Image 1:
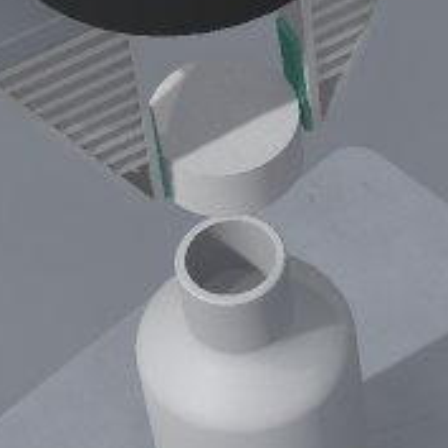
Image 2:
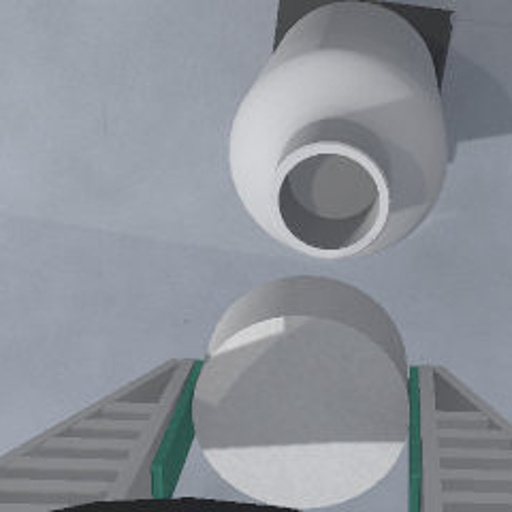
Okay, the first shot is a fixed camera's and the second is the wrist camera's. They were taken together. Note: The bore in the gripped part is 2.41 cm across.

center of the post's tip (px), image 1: (230, 257)
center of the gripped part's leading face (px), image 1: (228, 158)
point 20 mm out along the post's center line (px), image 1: (219, 197)
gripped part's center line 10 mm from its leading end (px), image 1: (224, 125)
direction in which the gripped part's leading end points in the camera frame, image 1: [0.12, 0.61, 0.78]
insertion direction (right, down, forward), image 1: [0.15, 0.61, 0.78]
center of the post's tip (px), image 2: (329, 202)
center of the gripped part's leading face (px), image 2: (307, 366)
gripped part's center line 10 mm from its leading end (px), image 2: (302, 402)
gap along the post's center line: 44.1 mm
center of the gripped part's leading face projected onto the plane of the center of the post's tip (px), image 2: (327, 252)
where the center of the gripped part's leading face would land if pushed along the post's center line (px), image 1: (251, 292)
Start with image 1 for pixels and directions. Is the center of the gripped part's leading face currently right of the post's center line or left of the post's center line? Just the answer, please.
right
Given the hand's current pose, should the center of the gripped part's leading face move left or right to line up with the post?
left
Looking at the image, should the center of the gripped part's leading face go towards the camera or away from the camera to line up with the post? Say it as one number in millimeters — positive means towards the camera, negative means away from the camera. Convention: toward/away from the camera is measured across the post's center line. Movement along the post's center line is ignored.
-9.3
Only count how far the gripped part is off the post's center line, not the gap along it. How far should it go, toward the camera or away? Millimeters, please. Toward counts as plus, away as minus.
-9.3 mm
